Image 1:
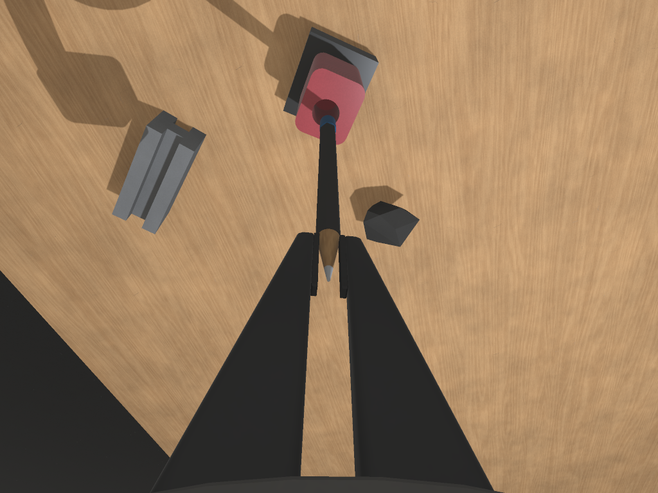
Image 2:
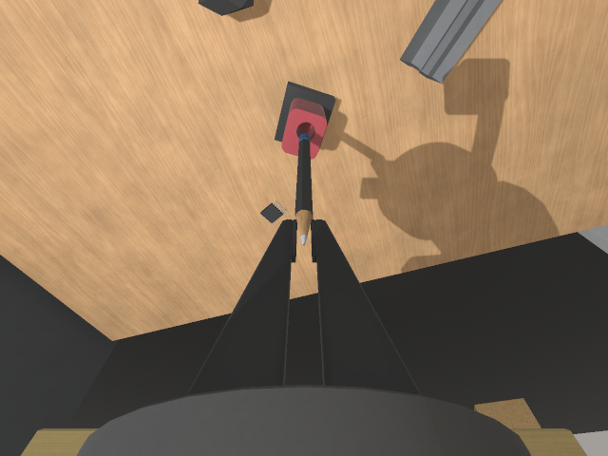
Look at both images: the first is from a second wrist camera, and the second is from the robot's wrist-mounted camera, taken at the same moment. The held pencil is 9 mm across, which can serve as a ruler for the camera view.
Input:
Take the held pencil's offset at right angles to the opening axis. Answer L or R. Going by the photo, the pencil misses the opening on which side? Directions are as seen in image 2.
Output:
L

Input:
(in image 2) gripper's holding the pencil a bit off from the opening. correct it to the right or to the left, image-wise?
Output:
to the right

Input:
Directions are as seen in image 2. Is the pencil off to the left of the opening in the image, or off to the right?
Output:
It's off to the left.
